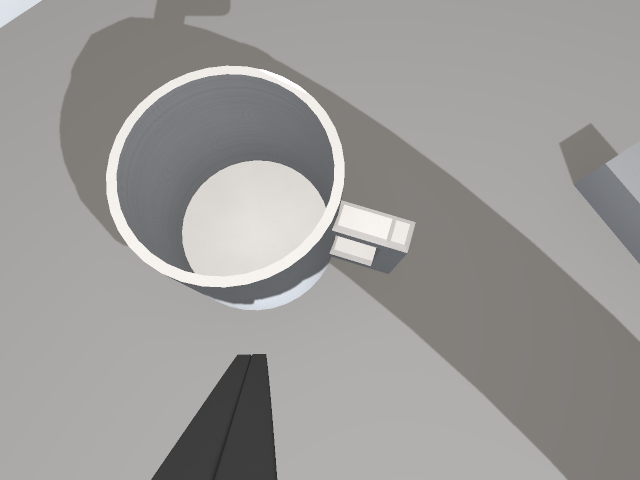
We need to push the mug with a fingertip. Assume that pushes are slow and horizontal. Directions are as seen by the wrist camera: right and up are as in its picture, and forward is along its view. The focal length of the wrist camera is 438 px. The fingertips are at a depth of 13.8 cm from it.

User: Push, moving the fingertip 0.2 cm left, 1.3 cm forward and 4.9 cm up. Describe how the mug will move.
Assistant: It slides along with almost no turn.

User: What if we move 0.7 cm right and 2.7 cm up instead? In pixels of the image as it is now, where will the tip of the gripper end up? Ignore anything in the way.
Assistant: (276, 290)

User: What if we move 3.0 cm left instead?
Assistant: (158, 376)
